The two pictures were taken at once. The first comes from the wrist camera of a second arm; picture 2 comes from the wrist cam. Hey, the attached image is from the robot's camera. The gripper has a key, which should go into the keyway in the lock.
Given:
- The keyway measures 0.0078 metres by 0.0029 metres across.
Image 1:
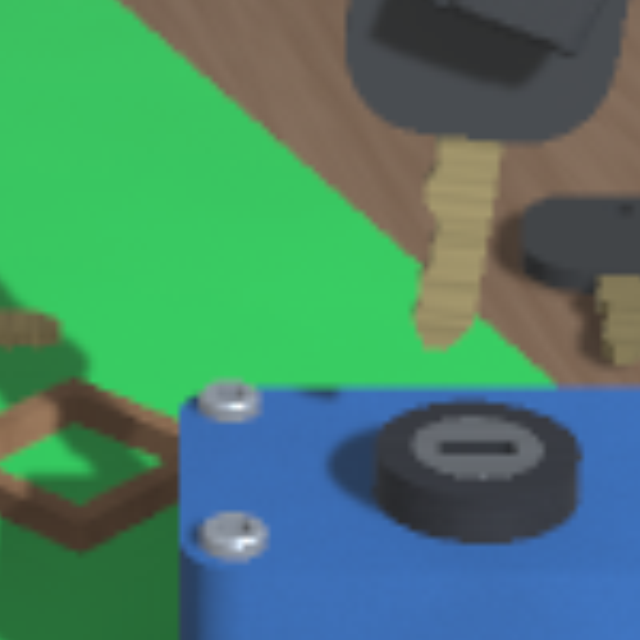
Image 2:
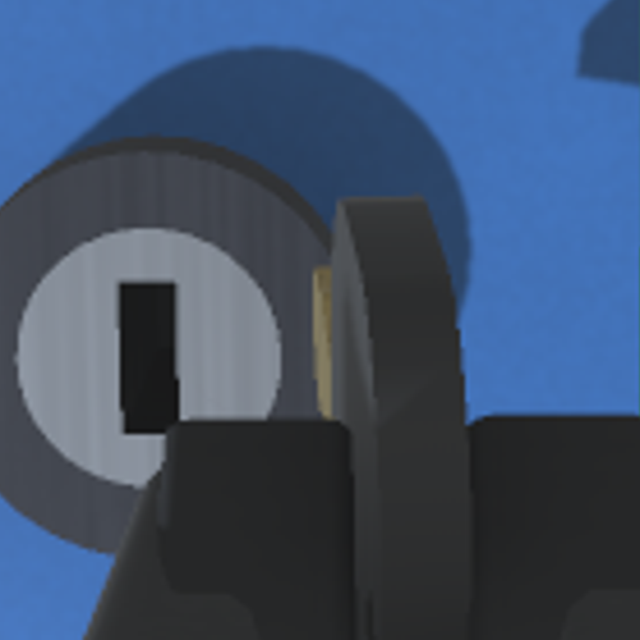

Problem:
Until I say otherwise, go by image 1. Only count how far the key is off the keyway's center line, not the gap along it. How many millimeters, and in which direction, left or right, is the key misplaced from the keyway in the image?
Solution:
5 mm, left
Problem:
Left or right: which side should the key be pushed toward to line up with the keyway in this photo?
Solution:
right
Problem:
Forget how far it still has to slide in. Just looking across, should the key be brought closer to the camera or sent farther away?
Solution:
closer
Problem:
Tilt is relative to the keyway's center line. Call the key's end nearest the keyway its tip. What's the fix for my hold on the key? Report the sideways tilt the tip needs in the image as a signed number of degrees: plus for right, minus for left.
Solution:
6°
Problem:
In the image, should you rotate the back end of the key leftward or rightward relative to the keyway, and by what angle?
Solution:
Leftward, 6°
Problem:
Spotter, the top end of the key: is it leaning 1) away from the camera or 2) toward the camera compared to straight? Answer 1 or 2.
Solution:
1
